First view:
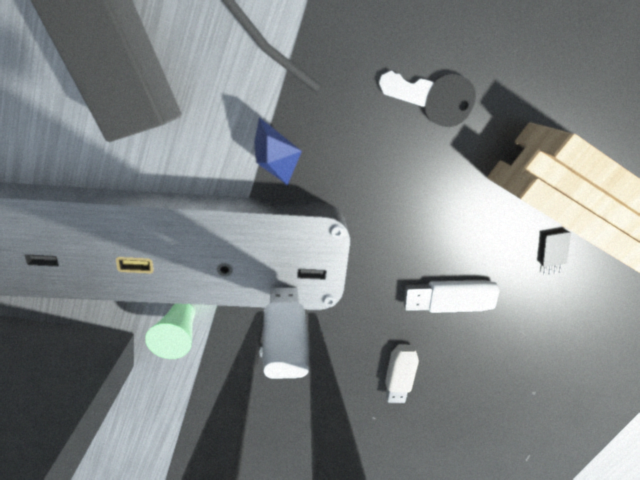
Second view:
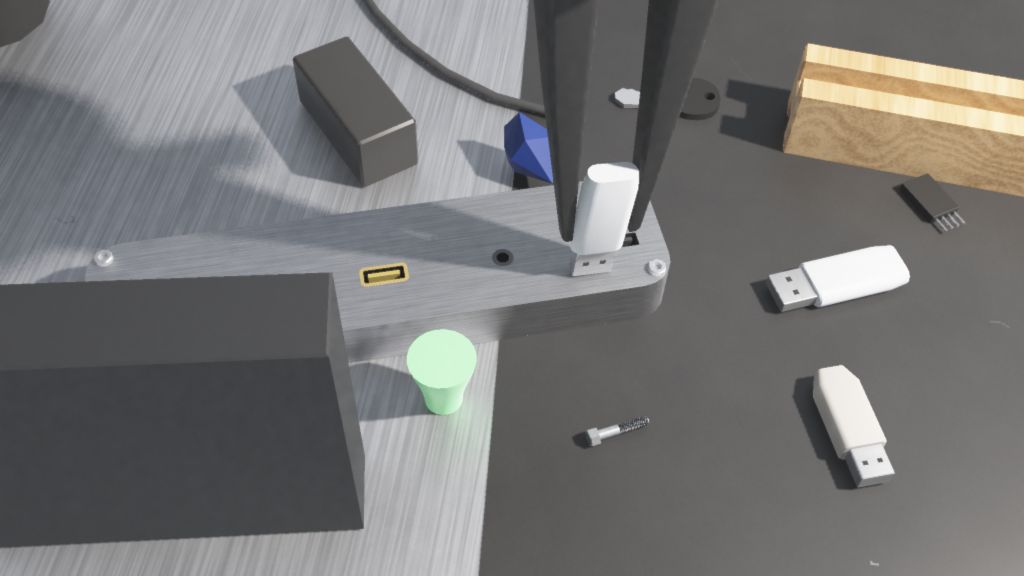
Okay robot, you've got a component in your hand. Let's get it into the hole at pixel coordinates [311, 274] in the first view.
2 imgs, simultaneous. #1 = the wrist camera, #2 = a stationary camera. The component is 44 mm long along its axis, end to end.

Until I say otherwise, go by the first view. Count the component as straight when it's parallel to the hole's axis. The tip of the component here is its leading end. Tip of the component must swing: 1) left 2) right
2

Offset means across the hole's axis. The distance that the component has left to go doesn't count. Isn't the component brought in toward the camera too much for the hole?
No

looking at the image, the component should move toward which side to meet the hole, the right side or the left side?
the right side

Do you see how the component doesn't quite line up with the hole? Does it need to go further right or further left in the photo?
It needs to go further right.
